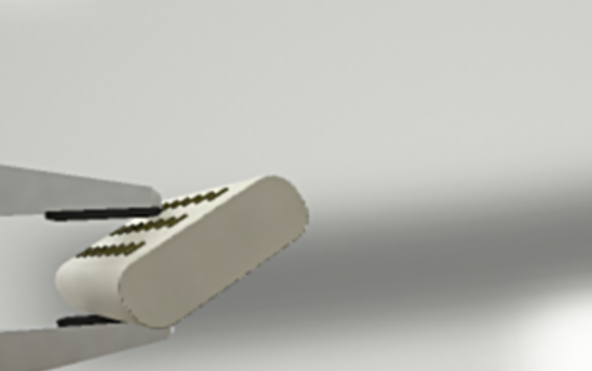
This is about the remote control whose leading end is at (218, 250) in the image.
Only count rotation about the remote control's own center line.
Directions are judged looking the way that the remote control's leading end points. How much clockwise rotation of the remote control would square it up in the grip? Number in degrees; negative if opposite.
-30
